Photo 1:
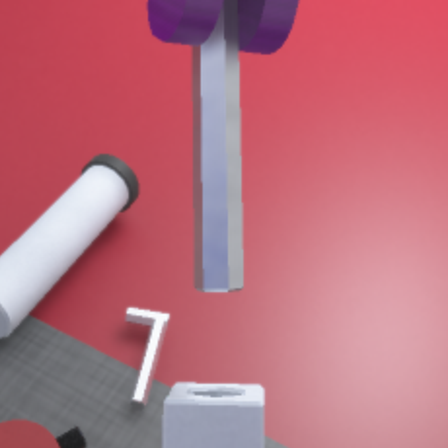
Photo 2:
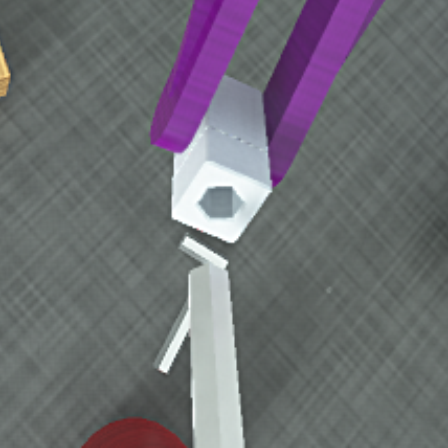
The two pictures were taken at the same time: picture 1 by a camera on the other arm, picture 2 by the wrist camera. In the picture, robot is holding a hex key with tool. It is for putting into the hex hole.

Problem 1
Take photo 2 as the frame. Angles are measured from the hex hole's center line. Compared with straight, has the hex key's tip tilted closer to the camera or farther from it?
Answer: Farther from the camera.

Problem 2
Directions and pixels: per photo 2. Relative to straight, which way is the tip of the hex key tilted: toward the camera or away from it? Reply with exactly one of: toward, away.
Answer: away

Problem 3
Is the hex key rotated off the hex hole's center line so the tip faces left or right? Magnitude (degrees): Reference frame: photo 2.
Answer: 3° left

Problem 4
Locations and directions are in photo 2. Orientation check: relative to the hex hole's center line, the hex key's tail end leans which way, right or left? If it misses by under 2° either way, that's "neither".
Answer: right

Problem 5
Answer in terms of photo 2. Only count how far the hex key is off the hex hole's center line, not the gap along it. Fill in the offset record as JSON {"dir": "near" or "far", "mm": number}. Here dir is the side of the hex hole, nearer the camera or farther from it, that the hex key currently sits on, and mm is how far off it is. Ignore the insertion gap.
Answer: {"dir": "far", "mm": 3.5}

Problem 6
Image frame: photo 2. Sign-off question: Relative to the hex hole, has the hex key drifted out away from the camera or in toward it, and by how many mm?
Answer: Out away from the camera, 3.5 mm
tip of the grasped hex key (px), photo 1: (218, 290)
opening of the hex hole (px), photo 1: (216, 391)
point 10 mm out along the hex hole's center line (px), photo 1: (217, 298)
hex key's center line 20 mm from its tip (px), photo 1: (216, 123)
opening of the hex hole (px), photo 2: (220, 204)
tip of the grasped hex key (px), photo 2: (207, 278)
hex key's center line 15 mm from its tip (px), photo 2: (213, 368)
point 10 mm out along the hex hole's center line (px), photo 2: (221, 254)
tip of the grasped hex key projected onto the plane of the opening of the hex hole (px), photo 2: (208, 223)
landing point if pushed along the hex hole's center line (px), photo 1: (217, 385)

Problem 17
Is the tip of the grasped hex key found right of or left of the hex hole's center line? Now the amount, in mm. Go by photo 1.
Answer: 0.2 mm right
